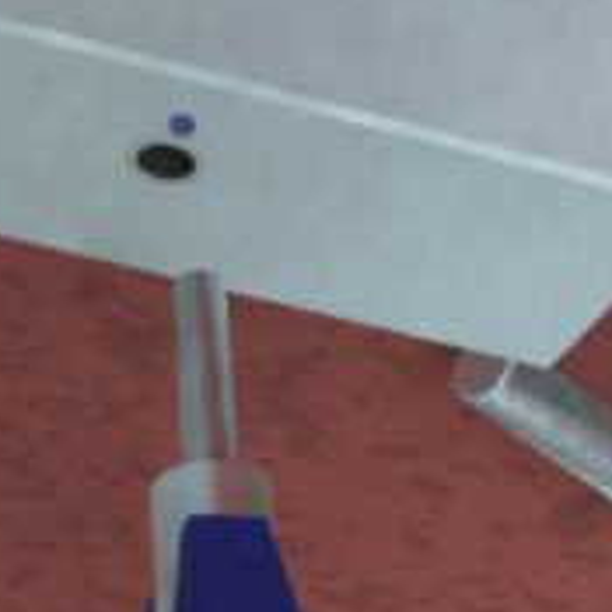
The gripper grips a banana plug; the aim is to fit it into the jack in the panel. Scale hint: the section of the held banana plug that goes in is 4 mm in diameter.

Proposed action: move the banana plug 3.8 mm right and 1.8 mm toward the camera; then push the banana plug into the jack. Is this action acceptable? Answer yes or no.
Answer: No. That move goes the wrong way. Swing the banana plug's rear end 10° left and 5° away from the camera, pivoting on its tip. Shift the banana plug 3.8 mm left and 1.8 mm toward the camera. Then guide it straight in.
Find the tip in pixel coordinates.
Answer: (198,279)
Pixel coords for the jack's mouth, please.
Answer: (166,161)
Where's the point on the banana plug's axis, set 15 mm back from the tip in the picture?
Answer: (208,453)
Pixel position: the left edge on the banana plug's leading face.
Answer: (179,279)
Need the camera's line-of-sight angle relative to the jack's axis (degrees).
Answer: 55°
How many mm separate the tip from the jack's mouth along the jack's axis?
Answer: 8.5 mm
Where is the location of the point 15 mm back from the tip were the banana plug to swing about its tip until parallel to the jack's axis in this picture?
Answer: (170,459)
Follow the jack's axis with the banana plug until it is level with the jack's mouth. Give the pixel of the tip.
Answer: (212,182)
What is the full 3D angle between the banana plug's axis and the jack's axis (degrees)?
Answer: 11°
